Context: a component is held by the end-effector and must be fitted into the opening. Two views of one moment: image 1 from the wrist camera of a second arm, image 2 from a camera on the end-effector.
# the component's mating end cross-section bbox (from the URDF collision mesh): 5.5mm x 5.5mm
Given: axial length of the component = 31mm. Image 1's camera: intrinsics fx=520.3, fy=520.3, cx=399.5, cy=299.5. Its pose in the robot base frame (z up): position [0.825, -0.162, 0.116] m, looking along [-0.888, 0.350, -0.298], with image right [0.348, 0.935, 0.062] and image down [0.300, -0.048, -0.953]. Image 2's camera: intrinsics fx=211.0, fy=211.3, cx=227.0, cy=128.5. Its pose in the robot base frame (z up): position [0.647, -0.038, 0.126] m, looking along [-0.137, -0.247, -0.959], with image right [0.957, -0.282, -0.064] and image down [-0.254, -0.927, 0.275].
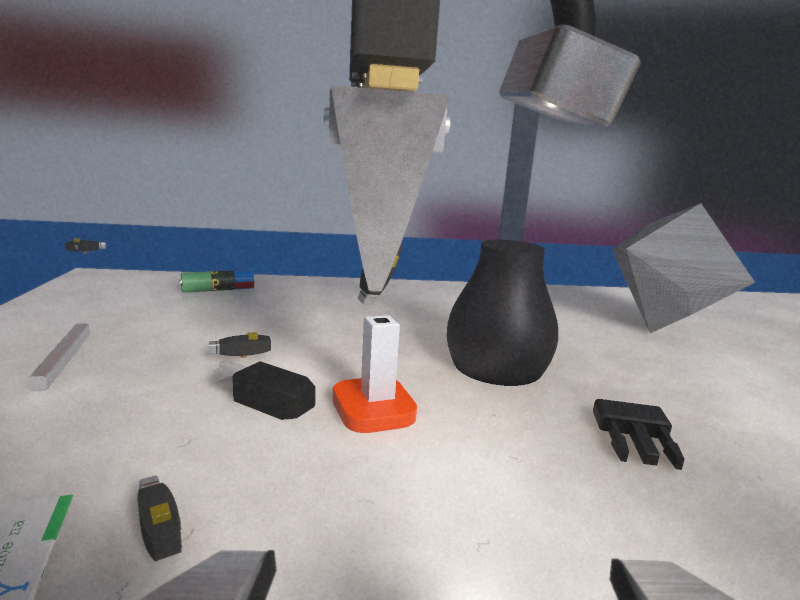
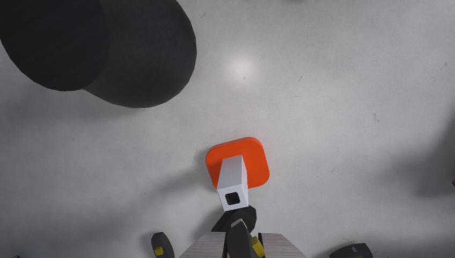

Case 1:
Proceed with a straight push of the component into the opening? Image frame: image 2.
Not yet. Swing the component's tail end 5 degrees left and 18 degrees away from the camera, pivoting on its tip. Turn it 16 degrees clockwise, as seen from its tail end. Shift the component 3.3 mm left and 7.3 mm toward the camera. Then push it straight in.
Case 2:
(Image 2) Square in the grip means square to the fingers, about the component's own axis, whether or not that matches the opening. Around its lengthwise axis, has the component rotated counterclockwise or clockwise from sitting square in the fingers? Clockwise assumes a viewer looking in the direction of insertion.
counterclockwise
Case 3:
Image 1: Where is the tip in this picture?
[365, 301]
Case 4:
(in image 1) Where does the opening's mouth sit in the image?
[381, 320]
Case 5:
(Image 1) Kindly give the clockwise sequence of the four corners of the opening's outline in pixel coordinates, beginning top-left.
[372, 318], [386, 317], [390, 322], [376, 323]
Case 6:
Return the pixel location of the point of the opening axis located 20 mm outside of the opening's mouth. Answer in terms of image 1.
[384, 274]
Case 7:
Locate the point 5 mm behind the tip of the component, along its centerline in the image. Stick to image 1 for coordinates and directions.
[369, 291]
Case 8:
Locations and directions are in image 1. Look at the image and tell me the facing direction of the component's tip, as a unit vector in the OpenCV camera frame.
[-0.37, 0.86, 0.35]
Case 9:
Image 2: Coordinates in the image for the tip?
[238, 226]
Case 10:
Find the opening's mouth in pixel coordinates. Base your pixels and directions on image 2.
[232, 198]
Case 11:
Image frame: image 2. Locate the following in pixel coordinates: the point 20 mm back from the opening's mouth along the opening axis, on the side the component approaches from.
[230, 230]
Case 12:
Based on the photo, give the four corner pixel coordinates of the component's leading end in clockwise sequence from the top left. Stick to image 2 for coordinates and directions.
[230, 224], [240, 217], [247, 228], [237, 235]
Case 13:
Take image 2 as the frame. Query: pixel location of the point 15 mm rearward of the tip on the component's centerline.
[242, 244]
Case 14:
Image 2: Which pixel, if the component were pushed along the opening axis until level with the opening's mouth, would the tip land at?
[239, 212]
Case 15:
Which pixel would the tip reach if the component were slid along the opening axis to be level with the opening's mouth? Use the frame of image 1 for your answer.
[364, 322]
